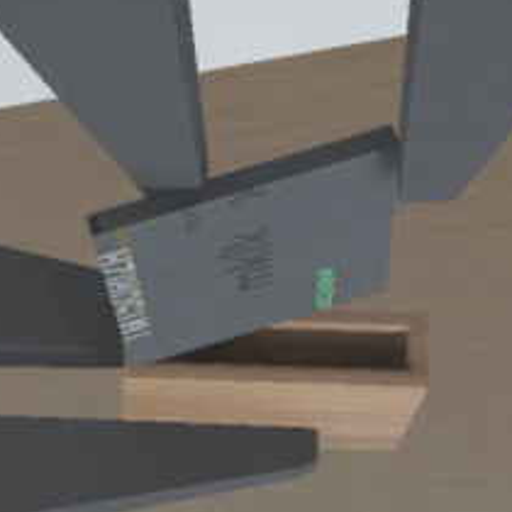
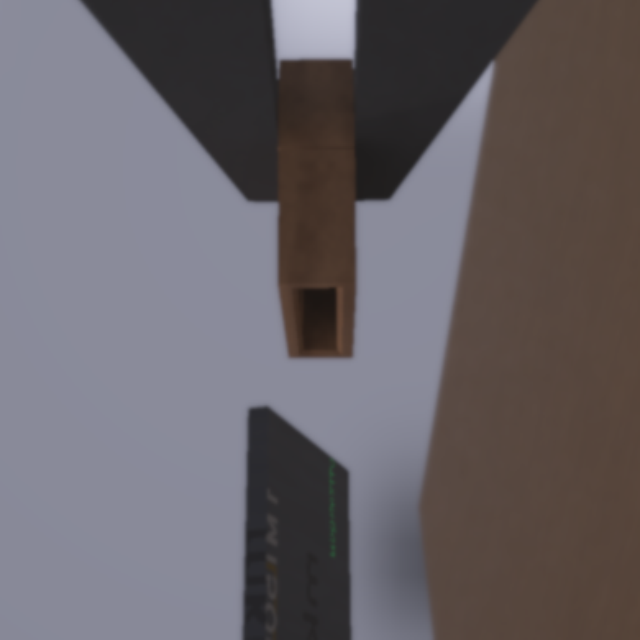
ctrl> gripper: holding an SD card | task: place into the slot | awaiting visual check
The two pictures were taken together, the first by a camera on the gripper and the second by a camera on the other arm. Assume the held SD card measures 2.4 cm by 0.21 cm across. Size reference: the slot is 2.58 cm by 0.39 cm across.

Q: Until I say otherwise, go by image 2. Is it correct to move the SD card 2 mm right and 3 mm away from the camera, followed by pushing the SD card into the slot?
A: No. Swing the SD card's back end 6 degrees away from the camera, pivoting on its leading end. Twist it 18 degrees clockwise, as seen from its back end. Then make that move, and slide it straight in.
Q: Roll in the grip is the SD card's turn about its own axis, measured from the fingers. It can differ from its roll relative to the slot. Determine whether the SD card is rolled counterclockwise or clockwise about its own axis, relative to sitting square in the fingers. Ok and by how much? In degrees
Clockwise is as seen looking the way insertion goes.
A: counterclockwise, 18 degrees
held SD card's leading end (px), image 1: (257, 318)
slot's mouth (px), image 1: (277, 344)
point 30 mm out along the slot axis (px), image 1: (306, 231)
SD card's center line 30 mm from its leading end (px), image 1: (244, 190)
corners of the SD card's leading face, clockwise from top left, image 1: (126, 347), (379, 269), (386, 290), (132, 369)
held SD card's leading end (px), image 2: (302, 440)
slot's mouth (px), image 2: (319, 324)
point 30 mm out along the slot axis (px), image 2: (321, 628)
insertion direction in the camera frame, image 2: [-0.01, -0.92, 0.38]
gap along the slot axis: 13 mm
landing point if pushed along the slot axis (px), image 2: (302, 317)
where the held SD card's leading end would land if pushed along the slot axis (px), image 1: (248, 360)
